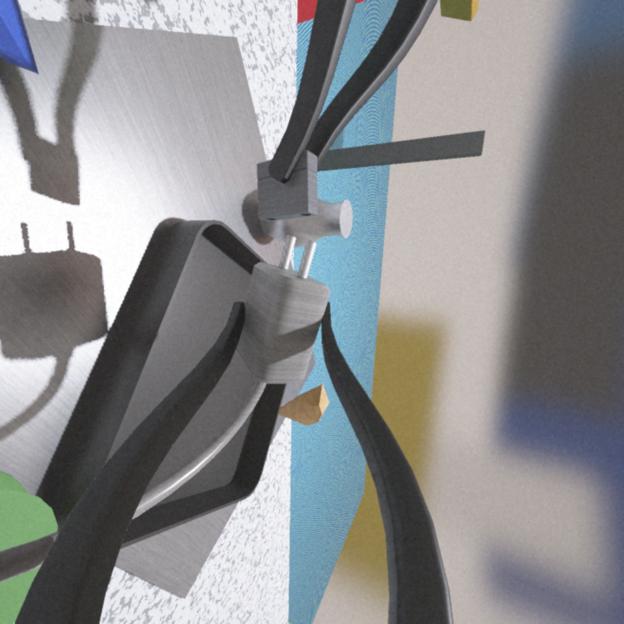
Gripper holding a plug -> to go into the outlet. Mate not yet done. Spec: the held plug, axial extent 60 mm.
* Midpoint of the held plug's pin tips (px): (301, 238)
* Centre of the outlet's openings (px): (287, 217)
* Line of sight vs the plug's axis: 88.7°
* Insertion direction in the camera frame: [-0.01, -0.99, -0.14]
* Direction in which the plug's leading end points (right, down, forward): [0.28, -0.94, -0.21]
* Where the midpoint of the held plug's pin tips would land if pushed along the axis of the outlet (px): (300, 215)
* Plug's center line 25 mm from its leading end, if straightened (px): (302, 296)
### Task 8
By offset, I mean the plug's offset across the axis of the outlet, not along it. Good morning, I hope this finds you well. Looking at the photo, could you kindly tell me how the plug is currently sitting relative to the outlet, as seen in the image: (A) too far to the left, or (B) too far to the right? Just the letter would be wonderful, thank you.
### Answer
B
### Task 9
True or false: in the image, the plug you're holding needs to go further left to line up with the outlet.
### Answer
True
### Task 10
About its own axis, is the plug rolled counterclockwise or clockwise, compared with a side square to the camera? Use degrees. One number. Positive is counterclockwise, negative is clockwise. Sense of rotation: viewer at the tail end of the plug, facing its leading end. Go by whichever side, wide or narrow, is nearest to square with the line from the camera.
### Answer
-27.6
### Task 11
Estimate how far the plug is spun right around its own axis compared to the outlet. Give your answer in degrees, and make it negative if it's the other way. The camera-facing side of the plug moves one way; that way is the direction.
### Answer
-27.5
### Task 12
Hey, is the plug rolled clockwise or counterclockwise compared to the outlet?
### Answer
Counterclockwise
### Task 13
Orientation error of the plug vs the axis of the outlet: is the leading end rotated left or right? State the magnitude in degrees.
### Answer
16.6° right
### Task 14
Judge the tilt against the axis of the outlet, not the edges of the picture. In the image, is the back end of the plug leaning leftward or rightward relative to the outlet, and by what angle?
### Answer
Leftward, 16.6°
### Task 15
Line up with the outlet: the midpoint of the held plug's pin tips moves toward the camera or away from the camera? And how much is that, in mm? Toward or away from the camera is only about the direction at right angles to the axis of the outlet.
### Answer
Can't tell exactly from this view: probably between 1.0 mm toward and 9.0 mm away. A closer look or another angle would help.
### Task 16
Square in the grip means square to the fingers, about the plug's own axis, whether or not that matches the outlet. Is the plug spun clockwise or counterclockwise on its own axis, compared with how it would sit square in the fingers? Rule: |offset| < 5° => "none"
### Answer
Clockwise
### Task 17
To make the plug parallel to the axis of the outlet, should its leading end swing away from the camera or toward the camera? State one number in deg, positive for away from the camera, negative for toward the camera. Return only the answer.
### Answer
+5.3
